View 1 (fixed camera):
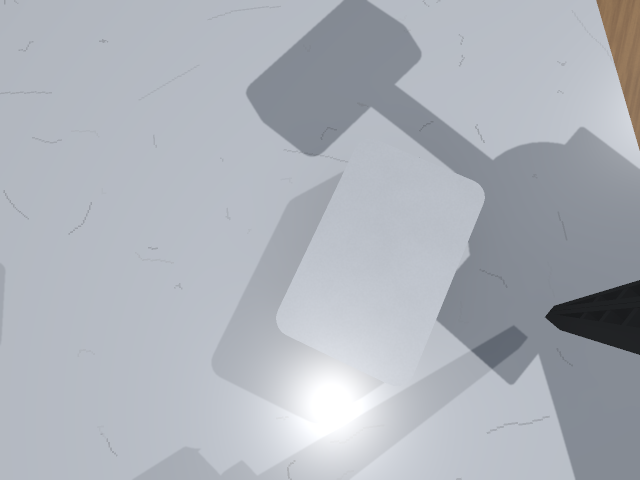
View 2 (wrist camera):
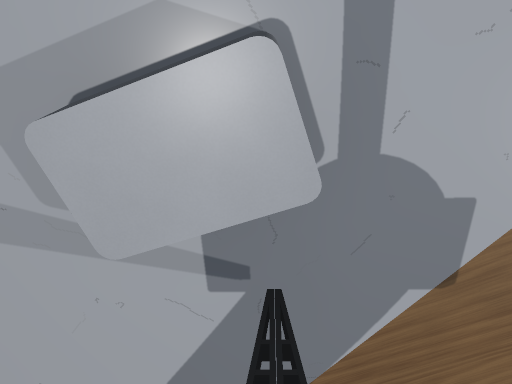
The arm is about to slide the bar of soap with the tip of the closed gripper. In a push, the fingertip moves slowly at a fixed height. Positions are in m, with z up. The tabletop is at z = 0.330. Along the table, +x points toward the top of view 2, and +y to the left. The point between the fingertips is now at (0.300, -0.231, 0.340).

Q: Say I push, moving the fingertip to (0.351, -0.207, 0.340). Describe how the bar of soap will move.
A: It slides along with almost no turn.

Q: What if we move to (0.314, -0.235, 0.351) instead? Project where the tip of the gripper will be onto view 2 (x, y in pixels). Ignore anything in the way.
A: (285, 286)

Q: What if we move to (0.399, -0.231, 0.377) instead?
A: (288, 49)

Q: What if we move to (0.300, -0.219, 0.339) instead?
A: (245, 293)
